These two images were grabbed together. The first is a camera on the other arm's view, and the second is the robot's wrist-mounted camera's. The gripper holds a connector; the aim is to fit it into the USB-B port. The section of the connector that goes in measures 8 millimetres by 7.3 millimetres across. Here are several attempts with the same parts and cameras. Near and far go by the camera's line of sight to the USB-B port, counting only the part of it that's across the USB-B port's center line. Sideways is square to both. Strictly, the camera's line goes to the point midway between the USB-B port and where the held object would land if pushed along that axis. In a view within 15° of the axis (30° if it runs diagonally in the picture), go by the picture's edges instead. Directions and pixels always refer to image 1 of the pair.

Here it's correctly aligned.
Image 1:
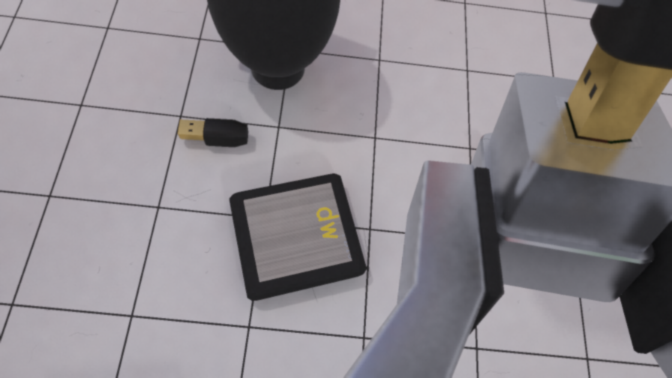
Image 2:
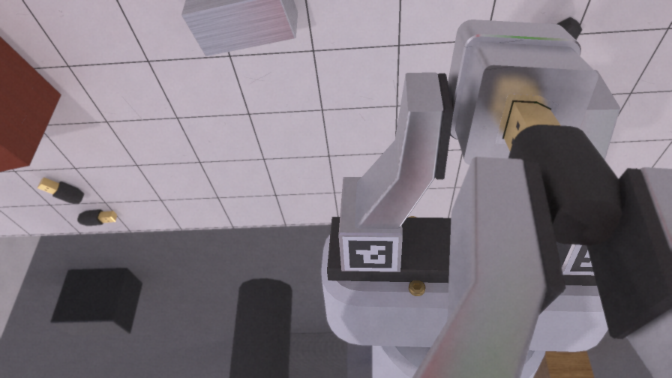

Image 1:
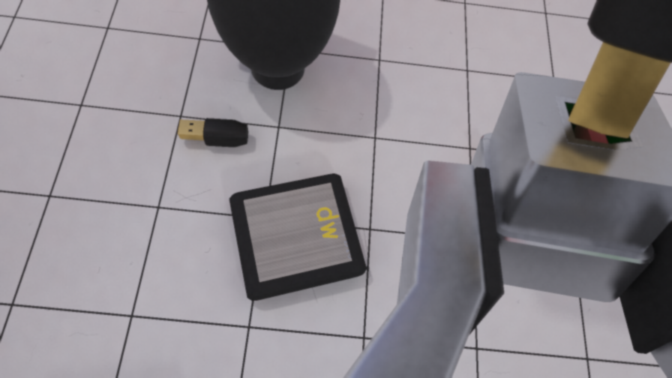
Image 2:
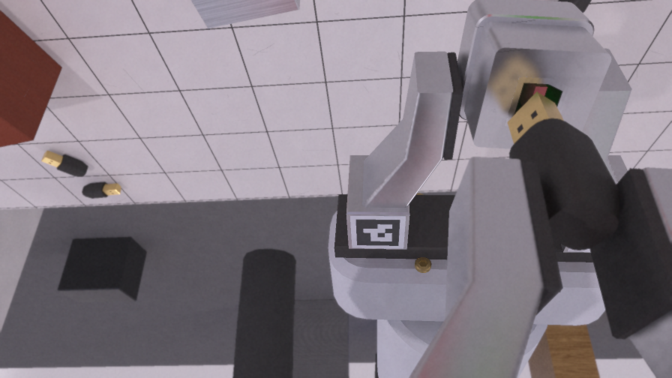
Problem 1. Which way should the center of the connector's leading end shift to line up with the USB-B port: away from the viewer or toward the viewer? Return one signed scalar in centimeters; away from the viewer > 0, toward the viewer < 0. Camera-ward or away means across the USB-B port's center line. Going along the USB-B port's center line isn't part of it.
0.2
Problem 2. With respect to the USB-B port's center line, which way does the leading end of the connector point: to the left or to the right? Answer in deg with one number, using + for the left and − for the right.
-3
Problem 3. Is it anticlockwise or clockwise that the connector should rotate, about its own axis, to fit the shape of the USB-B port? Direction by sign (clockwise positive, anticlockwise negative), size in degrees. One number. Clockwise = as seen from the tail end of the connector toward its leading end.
-28
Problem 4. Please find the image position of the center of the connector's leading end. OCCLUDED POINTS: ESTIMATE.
(604, 118)
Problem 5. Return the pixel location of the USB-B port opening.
(597, 123)
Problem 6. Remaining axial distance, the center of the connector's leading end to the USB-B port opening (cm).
0.2 cm
